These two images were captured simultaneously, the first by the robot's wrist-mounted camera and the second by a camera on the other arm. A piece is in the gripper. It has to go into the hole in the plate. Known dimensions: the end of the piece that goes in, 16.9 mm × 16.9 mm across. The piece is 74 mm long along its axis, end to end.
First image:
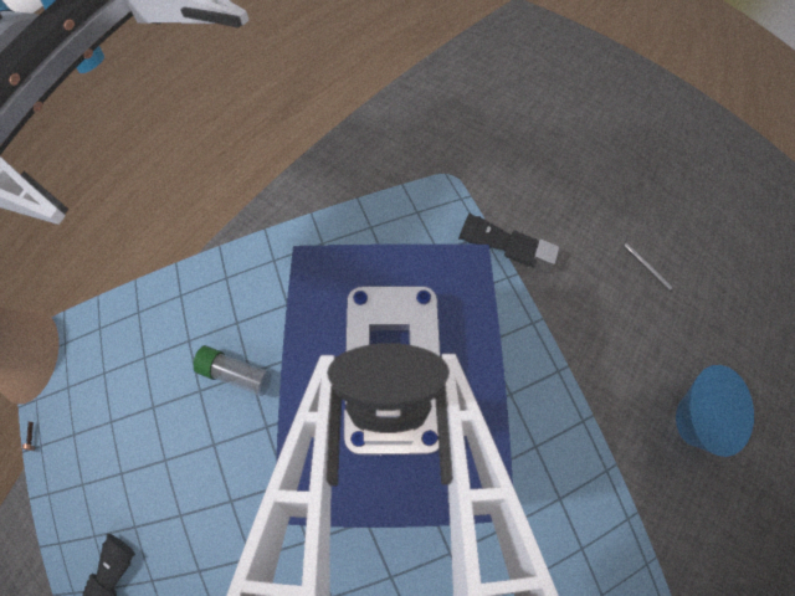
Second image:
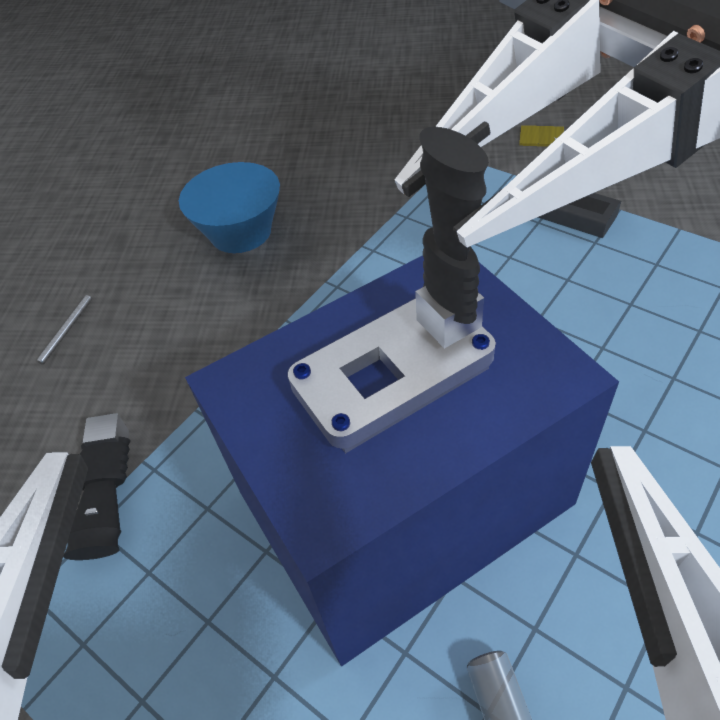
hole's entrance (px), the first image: (389, 343)
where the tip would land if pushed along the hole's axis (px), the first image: (388, 424)
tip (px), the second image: (448, 325)
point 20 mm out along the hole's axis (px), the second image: (367, 335)
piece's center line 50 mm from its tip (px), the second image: (451, 217)
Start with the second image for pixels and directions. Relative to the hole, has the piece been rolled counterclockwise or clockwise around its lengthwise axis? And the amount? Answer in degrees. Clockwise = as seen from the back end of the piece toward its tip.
0°
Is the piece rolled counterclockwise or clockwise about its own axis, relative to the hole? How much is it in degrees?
0°
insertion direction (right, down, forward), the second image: [0.09, 0.63, 0.77]
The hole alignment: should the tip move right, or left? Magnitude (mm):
left, 29 mm
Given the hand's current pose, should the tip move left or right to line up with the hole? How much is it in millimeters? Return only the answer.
left, 29 mm
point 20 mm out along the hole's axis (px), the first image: (389, 325)
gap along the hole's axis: 3 mm
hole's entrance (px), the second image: (371, 372)
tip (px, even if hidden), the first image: (388, 423)
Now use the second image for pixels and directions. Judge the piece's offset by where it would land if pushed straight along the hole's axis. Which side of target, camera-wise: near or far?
Far.
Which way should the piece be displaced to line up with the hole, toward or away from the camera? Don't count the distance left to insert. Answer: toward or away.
toward
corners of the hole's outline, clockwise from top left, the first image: (368, 324), (410, 323), (411, 363), (368, 363)
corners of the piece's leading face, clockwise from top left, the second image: (418, 321), (452, 302), (480, 328), (444, 348)
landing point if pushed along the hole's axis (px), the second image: (448, 330)
